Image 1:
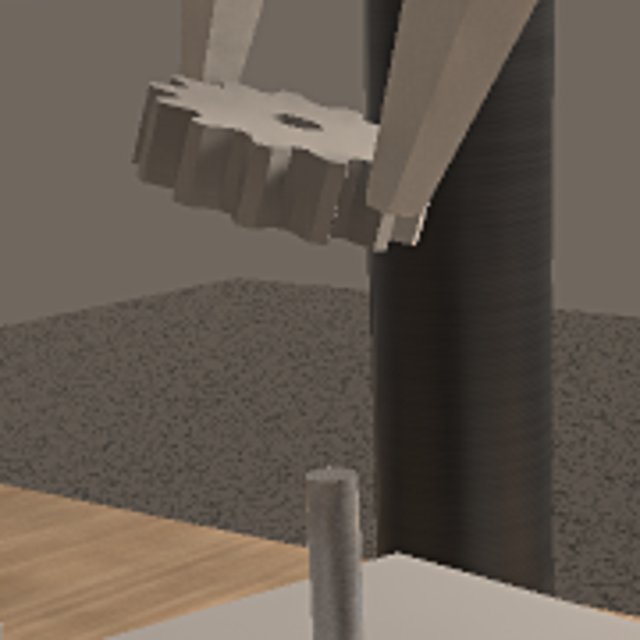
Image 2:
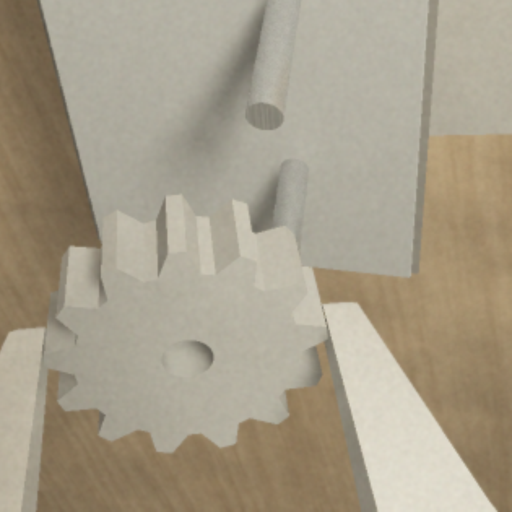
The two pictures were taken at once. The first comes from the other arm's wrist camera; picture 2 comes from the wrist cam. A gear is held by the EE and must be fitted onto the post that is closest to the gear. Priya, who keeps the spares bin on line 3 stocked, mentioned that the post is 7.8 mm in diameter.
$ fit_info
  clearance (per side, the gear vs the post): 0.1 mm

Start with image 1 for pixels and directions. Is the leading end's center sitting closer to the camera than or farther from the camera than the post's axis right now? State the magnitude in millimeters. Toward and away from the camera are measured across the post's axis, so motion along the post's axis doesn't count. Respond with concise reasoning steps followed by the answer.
Image 1: leading end at (277, 198), post at (331, 474)
Image 2: leading end at (183, 297), post at (264, 116)
Let g be the gap along the axis, d the offset away from image 1's camera, and s the offset to the right in image 1
s ≈ -5.8 mm
In image 1 it looks 40.7 mm out along the axis: 0.97 g + 0.25 d = 40.7
In image 2 it looks -8.0 mm across the axis (right is positive): -0.88 d + 0.48 s = -8.0
Solving: g = 40.4 mm, d = 5.9 mm
So: Farther, 5.9 mm
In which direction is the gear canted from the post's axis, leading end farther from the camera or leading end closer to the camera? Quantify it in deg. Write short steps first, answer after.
If it were straight, the gear would be seen about 83° from end-on
It's seen about 77° from end-on
Its back end leans 83 - 77 = 6° closer to the camera, so its leading end points farther from the camera
So: Farther, 6°
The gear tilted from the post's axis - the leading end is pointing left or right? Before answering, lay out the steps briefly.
Leading end at (277, 198)
10 mm back along its center line: (293, 133)
If it were straight, that would be at (273, 130)
The difference has a component of 19.7 px right
At about 6.9 px/mm, that's 19.7 / 6.9 = 2.9 mm
Its back end leans asin(2.9 / 10) = 17° that way, so its leading end points left
So: Left
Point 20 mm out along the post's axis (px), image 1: (324, 341)
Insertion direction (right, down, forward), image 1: [0.04, 0.98, 0.21]
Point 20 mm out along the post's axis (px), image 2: (250, 197)
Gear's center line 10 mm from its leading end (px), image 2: (187, 349)
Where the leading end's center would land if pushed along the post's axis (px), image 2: (223, 116)
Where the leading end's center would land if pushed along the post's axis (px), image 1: (291, 466)
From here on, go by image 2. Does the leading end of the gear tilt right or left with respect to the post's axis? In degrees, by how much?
Left, 13°
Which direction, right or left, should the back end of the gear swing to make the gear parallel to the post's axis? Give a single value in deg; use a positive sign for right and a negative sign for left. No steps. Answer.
-13
